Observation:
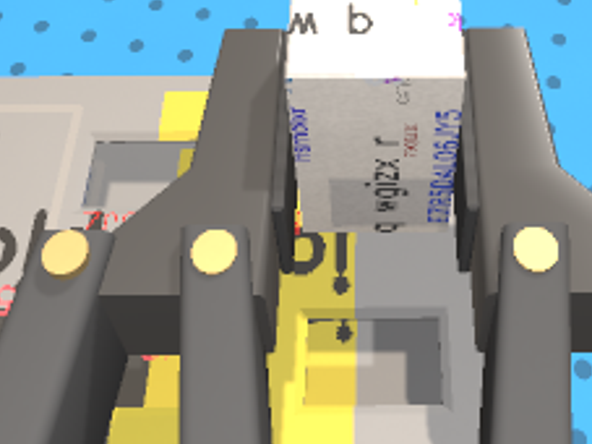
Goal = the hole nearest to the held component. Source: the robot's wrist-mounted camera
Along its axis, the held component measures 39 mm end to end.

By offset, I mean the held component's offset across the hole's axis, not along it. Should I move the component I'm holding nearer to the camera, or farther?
I should move it nearer.
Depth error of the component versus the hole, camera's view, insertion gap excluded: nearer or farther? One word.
farther
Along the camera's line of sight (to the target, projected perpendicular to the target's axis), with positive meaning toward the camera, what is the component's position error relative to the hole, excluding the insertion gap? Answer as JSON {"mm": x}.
{"mm": -7.8}
